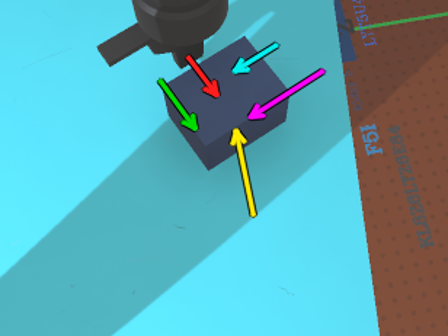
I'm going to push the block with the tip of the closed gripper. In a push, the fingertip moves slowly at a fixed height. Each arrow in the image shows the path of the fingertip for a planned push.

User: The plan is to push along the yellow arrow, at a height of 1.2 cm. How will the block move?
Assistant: It slides along with almost no turn.
